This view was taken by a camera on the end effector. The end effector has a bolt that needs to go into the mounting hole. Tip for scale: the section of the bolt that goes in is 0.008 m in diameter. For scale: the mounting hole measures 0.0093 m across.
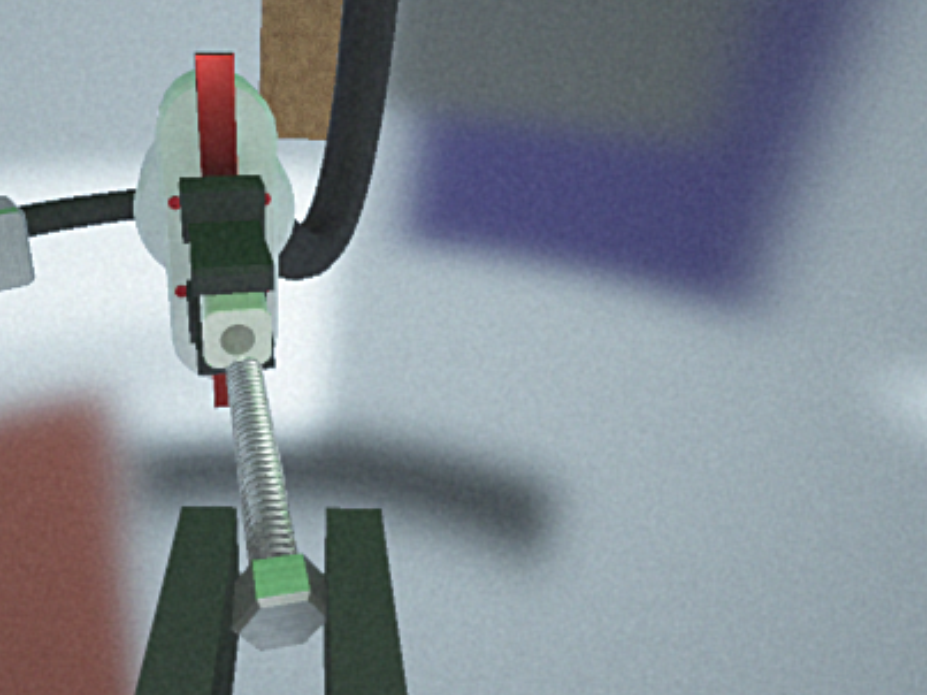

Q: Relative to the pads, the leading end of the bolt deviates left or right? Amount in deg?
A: left, 10.9°
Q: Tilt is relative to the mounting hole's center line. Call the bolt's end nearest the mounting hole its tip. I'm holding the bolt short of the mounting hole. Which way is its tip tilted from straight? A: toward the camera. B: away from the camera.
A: A
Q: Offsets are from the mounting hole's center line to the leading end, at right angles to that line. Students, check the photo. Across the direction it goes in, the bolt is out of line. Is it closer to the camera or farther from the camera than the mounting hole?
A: Closer
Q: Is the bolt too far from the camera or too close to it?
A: Too close to the camera, by 10.0 mm.
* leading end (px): (244, 370)
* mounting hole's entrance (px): (237, 340)
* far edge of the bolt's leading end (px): (246, 383)
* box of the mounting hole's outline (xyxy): [219, 324, 255, 355]
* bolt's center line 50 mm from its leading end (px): (279, 597)
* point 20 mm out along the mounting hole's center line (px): (244, 382)
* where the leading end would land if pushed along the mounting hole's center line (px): (233, 306)
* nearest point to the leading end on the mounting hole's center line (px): (249, 409)
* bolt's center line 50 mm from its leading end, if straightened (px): (277, 564)
